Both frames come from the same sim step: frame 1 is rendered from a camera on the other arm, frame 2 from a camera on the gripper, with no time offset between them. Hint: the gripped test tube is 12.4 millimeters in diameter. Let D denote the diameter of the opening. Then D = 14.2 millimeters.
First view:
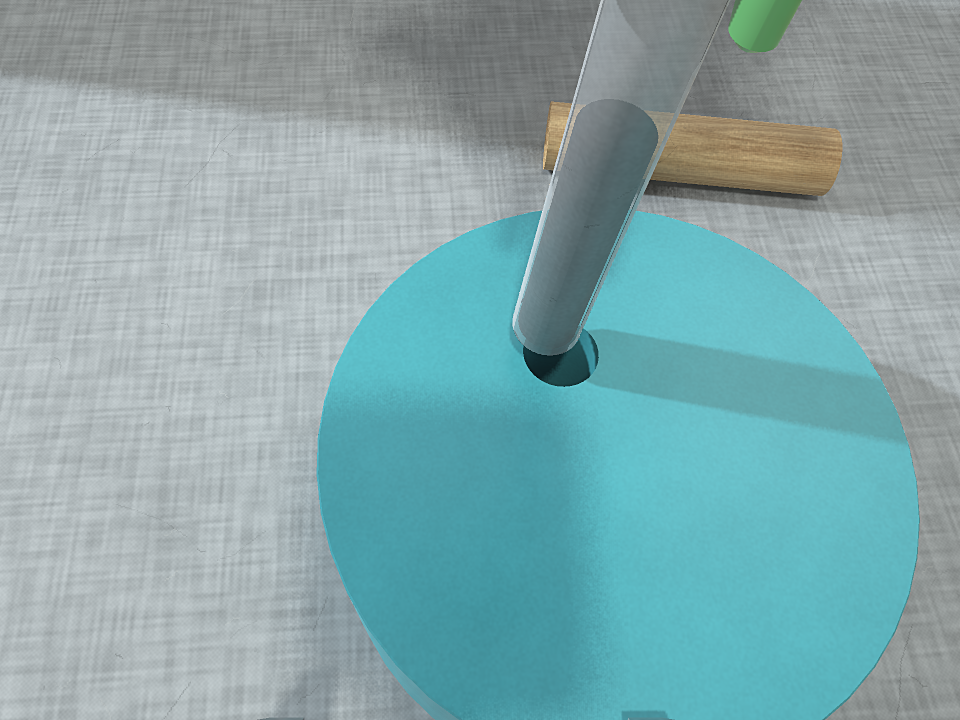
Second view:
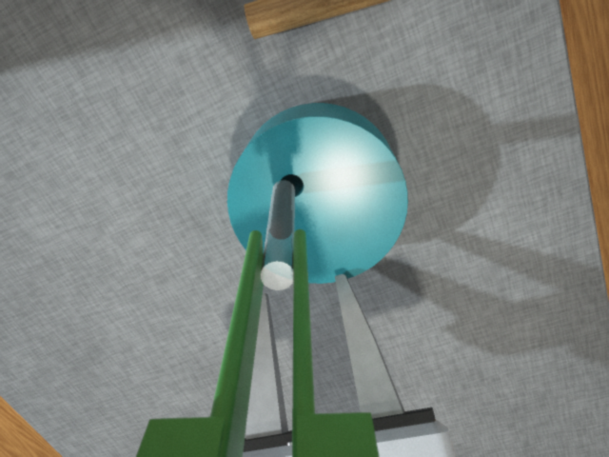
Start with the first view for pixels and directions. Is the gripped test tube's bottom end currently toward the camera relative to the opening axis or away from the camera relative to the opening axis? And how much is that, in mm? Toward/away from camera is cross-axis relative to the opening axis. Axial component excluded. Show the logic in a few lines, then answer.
The first view: tip at [545, 327], opening at [560, 352]
The second view: tip at [283, 190], opening at [291, 186]
Let g be the gap along the axis, d the offset away from the first view's camera, and s the offset to the right in the first view
s ≈ -3.8 mm
In the first view it looks 3.7 mm out along the axis: 0.5 g + 0.87 d + 0.02 s = 3.7
In the second view it looks 3.1 mm out along the axis: 0.35 g - 0.9 d - 0.26 s = 3.1
Solving: g = 6.9 mm, d = 0.4 mm
Final answer: Away, 0.4 mm
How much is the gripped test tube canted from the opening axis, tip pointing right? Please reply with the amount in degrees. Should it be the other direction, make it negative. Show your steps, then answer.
Tip at [545, 327]
50 mm back along its center line: [617, 127]
If it were straight, that would be at [593, 120]
The difference has a component of 25.4 px right
At about 8.15 px/mm, that's 25.4 / 8.15 = 3.1 mm
Its tail end leans asin(3.1 / 50) = 4° that way, so its tip points left
Final answer: -4
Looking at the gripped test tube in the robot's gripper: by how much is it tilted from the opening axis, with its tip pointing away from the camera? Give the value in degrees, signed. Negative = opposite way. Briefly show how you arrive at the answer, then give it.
If it were straight, the gripped test tube would be seen about 31° from end-on
It's seen about 31° from end-on
Its tail end leans 31 - 31 = 0°
Final answer: 0
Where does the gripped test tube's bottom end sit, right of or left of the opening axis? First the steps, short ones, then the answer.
Tip at [545, 327], opening at [560, 352]
Gap along the axis ≈ 6.9 mm
Pushed straight in, it lands at [541, 346]
Its miss has a component of 20.5 px left
Scale that way ≈ 5.36 px/mm
Offset = 20.5 / 5.36 = 3.8 mm
Final answer: Left
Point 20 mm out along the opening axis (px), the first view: [577, 294]
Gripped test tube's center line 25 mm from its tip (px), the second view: [282, 207]
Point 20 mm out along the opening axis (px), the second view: [288, 199]
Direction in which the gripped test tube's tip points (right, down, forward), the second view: [-0.02, -0.44, 0.90]
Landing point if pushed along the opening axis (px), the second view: [284, 185]
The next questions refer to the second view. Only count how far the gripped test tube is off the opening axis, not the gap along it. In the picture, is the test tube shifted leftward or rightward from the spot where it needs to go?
It's shifted leftward.
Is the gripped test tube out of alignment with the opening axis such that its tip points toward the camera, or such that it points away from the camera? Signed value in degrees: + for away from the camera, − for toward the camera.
+1
